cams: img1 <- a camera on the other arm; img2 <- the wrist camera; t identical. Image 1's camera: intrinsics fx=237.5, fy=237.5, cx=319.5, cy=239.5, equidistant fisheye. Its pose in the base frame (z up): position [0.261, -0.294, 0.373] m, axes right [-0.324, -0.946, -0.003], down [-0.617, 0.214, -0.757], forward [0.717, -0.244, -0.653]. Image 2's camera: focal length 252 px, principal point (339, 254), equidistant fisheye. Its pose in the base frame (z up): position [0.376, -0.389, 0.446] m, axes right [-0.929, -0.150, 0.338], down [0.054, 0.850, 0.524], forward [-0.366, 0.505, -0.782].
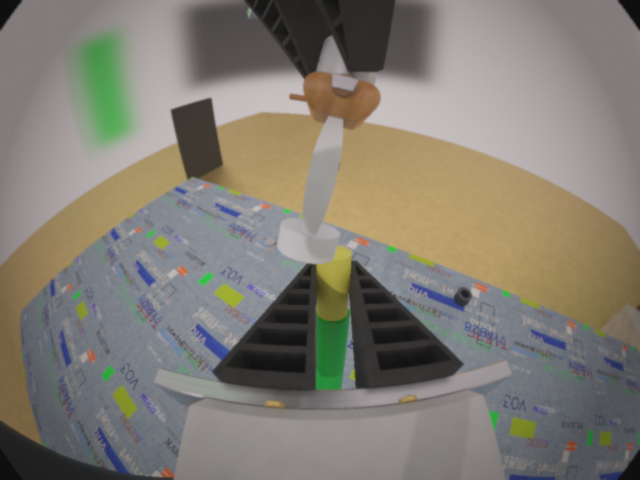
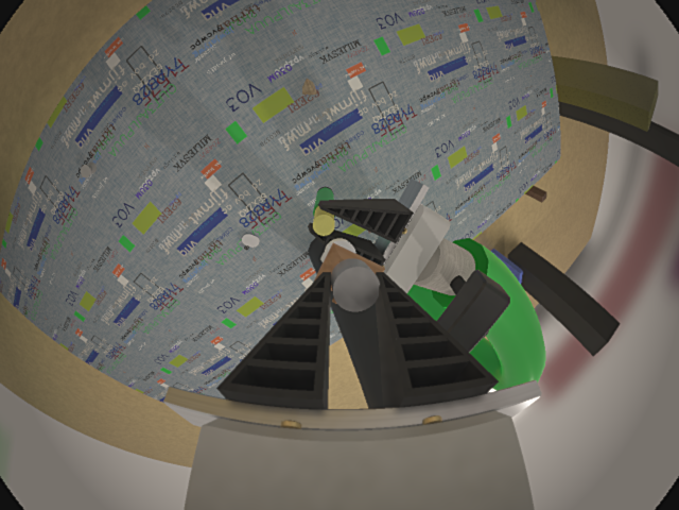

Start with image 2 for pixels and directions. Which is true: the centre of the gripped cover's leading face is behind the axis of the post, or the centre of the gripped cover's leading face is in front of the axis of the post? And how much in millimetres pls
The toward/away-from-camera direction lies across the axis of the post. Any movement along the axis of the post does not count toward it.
behind, 17 mm
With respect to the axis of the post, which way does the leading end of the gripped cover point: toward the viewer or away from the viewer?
away
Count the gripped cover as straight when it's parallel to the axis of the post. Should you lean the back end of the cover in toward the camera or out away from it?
away
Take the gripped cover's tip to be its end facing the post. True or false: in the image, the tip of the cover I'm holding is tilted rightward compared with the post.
False
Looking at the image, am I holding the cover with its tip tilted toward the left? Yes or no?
Yes
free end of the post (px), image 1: (334, 252)
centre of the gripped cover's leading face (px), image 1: (305, 251)
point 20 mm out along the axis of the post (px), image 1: (335, 203)
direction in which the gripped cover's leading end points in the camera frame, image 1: [-0.22, 0.92, 0.31]
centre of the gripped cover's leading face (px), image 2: (339, 253)
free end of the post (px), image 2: (323, 225)
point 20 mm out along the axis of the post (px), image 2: (323, 235)
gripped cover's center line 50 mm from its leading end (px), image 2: (350, 275)
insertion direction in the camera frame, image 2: [-0.05, -0.41, 0.91]
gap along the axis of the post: 7 mm
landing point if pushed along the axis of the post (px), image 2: (338, 248)
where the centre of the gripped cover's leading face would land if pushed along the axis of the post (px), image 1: (306, 270)
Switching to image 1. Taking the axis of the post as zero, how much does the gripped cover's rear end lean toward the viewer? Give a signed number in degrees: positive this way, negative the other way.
-2.8
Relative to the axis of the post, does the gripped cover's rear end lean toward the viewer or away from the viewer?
away
